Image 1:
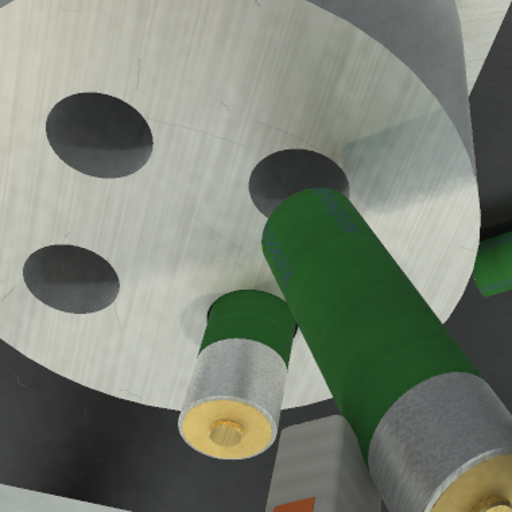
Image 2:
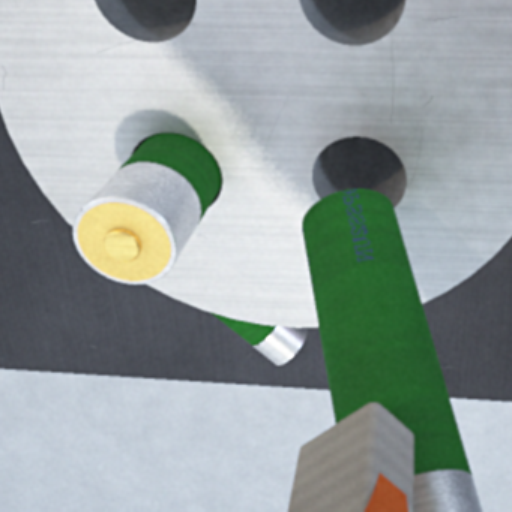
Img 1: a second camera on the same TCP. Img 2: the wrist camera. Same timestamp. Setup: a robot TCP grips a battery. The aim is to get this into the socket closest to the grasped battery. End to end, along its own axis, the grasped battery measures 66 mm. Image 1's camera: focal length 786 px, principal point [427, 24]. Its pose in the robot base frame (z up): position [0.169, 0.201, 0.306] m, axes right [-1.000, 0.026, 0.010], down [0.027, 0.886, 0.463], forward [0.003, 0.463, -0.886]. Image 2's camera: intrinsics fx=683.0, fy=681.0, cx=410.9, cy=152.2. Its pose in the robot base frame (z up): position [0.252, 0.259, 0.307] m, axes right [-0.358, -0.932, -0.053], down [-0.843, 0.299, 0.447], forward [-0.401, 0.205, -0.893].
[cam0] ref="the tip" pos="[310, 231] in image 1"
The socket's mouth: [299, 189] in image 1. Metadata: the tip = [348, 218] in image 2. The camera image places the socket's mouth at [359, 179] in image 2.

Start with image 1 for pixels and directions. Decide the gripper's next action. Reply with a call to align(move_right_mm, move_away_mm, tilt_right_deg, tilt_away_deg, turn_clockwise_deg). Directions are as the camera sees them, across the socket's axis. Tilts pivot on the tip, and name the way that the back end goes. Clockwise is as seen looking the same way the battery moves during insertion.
align(-3.5, -1.7, -23, 15, 0)
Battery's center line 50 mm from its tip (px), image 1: [428, 424]
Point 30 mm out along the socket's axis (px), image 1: [273, 311]
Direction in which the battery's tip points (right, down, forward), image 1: [-0.43, -0.27, 0.86]
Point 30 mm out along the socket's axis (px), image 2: [337, 266]
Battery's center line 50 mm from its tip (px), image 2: [409, 482]
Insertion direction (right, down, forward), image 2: [0.05, -0.45, 0.89]
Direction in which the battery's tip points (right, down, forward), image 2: [-0.24, -0.72, 0.65]
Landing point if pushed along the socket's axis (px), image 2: [354, 194]
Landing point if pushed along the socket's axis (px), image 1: [315, 199]
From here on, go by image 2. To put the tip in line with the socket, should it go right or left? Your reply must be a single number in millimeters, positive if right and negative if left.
0
